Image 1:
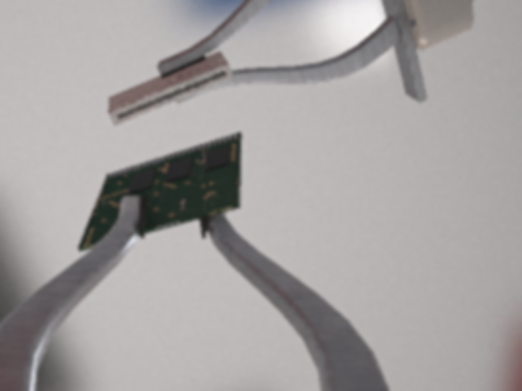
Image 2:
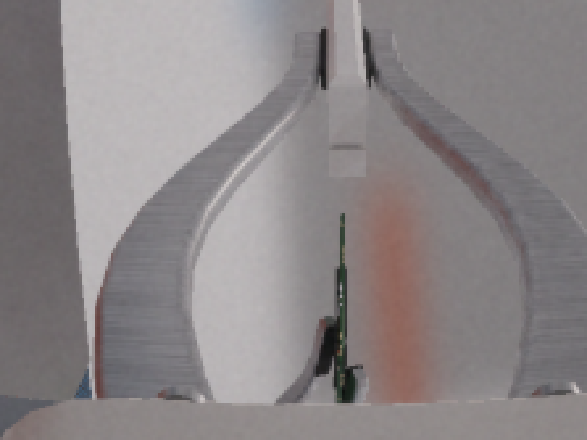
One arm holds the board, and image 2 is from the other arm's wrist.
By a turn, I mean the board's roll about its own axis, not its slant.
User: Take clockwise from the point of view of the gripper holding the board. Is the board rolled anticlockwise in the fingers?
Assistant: Yes
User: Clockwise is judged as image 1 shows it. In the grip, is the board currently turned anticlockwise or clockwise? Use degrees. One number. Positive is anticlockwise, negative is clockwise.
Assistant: 23.4
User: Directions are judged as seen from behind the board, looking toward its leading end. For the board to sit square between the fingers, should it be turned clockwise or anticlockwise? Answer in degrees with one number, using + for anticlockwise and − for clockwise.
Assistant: -23.4
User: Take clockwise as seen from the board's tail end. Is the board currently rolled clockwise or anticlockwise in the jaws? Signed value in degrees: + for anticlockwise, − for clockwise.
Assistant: 23.4
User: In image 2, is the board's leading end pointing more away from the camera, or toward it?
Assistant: Toward
